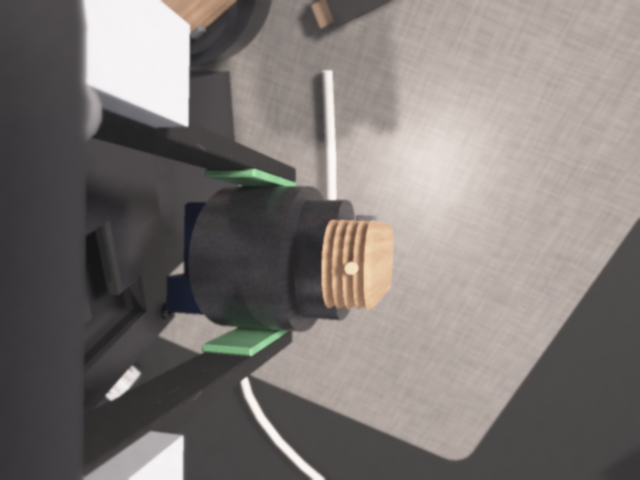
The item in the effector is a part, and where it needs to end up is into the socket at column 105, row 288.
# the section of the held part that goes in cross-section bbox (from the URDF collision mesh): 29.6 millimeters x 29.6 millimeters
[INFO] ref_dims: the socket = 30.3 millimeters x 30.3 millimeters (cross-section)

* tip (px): [192, 253]
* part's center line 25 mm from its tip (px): [273, 256]
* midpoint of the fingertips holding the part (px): [274, 255]
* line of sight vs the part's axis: 62.1°
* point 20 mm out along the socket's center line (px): [178, 295]
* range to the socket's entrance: 13.6 cm
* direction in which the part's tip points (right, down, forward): [-0.97, -0.03, 0.23]
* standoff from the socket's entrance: 13 mm
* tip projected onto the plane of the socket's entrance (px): [152, 250]

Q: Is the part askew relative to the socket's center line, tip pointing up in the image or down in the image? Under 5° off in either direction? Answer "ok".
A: ok

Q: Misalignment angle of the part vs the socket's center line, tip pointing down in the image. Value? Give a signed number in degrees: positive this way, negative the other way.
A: 2.1

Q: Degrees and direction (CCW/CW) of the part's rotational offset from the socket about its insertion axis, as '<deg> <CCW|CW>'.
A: 21.6 CW

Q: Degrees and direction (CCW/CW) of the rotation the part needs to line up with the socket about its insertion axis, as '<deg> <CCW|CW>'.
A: 21.6 CCW

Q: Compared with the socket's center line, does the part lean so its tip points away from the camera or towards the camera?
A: away

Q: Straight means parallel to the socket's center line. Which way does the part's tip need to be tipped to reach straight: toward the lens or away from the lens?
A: Toward the lens, by 3.1°.

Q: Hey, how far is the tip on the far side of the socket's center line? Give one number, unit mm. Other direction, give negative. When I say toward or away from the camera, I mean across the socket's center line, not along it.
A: 21

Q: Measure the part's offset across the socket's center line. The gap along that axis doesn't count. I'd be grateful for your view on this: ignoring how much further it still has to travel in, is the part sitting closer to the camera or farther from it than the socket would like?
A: farther
